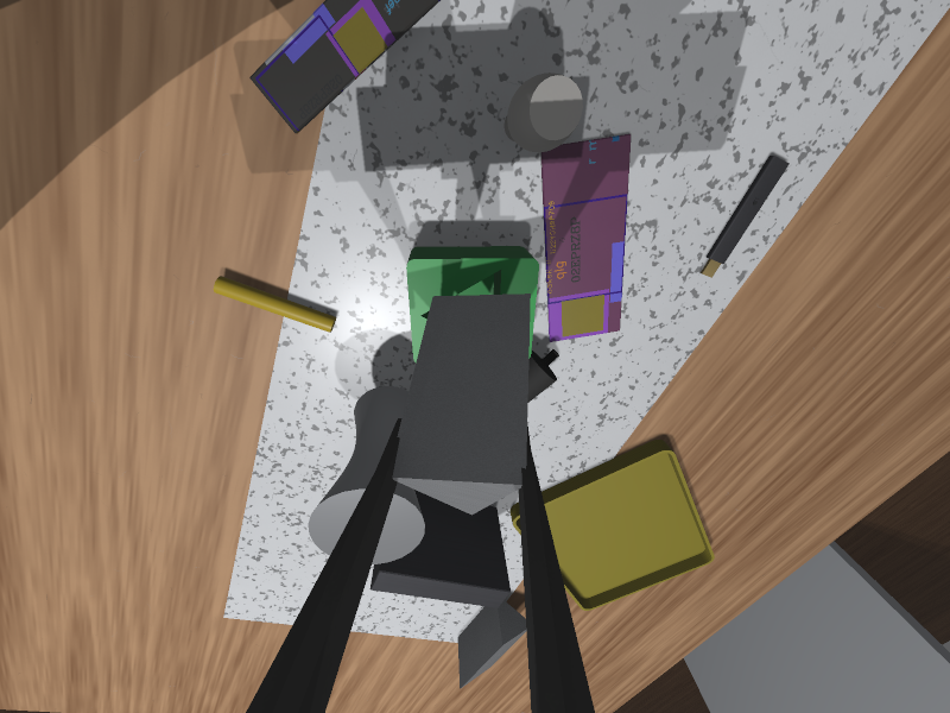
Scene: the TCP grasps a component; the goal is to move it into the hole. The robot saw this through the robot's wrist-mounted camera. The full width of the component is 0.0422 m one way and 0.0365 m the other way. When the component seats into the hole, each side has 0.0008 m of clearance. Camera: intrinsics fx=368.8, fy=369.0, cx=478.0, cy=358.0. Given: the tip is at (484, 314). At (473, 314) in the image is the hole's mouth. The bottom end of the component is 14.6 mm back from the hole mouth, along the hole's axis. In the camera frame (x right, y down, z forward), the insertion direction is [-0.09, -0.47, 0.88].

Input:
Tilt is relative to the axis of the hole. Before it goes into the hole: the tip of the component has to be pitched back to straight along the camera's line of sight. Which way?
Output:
Away from the lens
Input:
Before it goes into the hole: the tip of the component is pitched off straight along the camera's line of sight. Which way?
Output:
Toward the lens
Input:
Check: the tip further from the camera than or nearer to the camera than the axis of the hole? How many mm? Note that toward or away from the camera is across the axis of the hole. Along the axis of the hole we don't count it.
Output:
nearer, 4.5 mm
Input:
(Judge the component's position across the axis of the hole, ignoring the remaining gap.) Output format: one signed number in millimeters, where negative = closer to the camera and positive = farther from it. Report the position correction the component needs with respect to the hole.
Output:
4.5
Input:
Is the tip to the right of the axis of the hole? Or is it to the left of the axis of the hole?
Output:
right
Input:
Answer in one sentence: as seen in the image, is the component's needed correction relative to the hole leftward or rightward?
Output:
Its needed correction is leftward.
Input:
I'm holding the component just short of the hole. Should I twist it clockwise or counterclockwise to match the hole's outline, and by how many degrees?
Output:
Counterclockwise, 22 degrees.
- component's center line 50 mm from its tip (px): (471, 412)
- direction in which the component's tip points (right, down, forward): [0.10, -0.79, 0.60]
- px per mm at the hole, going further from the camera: 1.9
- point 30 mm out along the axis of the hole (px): (479, 340)
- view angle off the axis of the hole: 22°
